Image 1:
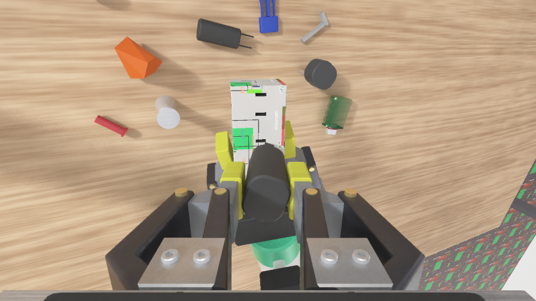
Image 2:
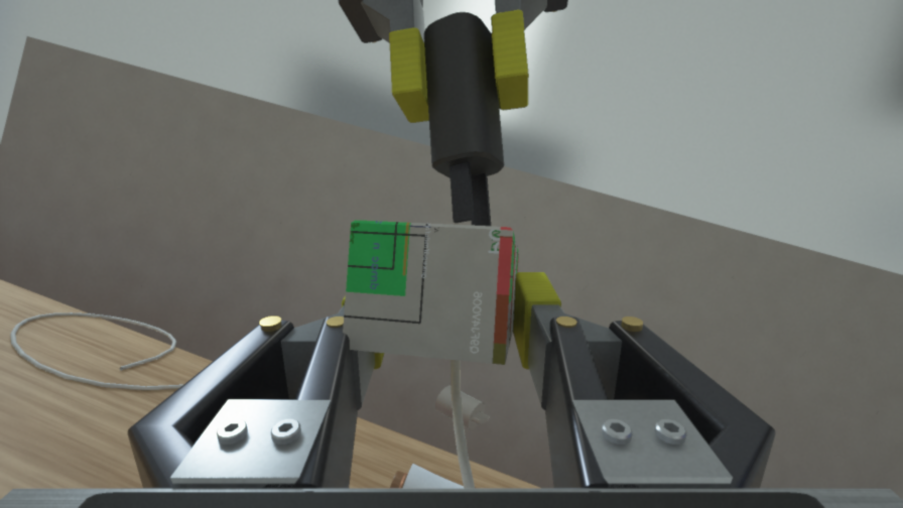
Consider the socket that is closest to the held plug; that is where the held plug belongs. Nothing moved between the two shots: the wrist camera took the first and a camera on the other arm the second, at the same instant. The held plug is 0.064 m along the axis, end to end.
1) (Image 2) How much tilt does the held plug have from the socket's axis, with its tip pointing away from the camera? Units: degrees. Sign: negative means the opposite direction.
-6
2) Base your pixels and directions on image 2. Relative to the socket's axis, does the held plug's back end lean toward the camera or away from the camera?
away
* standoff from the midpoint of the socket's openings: 5 mm
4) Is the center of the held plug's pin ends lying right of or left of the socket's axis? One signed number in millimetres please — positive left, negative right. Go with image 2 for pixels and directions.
-3
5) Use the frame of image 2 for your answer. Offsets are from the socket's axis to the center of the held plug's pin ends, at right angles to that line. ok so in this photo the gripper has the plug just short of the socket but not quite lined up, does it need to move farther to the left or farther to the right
farther to the left
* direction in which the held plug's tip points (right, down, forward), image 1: [-0.01, -0.32, 0.95]
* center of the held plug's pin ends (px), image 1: [266, 152]
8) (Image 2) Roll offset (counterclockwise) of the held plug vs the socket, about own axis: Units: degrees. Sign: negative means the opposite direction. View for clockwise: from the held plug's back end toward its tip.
-19
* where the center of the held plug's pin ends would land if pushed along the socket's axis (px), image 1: [265, 150]
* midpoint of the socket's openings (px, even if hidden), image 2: [462, 239]
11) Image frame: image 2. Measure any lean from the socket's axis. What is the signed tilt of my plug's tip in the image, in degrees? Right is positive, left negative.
8°
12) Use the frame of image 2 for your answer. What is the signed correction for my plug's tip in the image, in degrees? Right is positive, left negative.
-8°
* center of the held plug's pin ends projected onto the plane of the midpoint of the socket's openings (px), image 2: [471, 240]
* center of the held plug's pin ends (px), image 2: [472, 225]
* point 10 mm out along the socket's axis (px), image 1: [262, 155]
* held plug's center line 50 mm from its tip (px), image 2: [461, 74]
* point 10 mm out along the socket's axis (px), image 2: [464, 207]
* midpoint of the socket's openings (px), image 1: [260, 149]
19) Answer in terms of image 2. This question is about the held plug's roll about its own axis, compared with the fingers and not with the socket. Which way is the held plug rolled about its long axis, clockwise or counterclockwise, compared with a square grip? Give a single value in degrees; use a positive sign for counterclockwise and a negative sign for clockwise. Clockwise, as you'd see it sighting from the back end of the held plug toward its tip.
-19
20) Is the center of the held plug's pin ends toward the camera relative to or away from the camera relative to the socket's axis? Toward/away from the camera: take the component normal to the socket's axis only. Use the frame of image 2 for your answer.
toward
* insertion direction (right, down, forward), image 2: [-0.06, 1.00, -0.04]
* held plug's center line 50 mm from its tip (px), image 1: [266, 186]
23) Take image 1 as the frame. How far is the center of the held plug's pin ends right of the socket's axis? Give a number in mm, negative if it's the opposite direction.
3
